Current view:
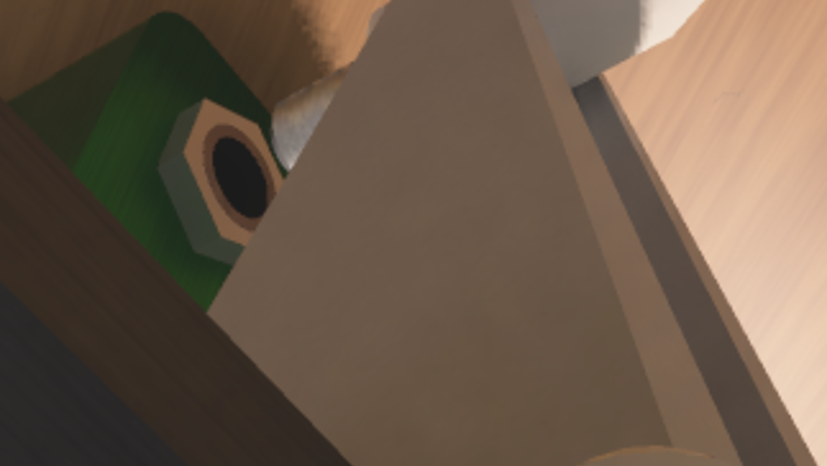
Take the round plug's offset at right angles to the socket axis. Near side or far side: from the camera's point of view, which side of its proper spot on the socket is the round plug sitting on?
Near side
